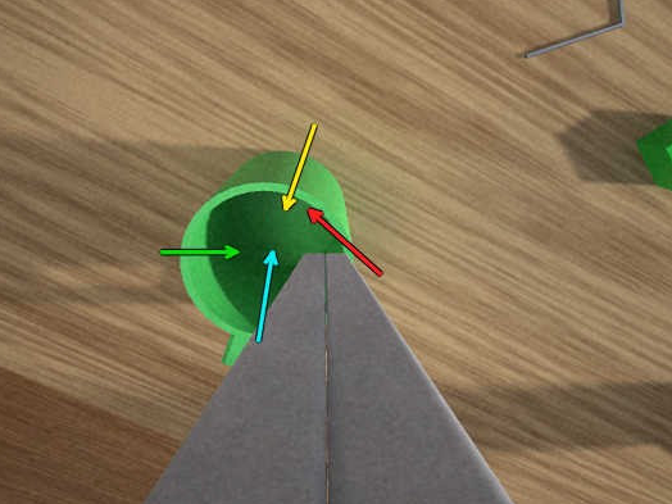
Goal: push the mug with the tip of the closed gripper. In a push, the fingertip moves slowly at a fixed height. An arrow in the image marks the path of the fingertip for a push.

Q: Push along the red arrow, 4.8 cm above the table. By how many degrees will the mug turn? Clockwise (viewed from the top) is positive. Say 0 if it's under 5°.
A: -38
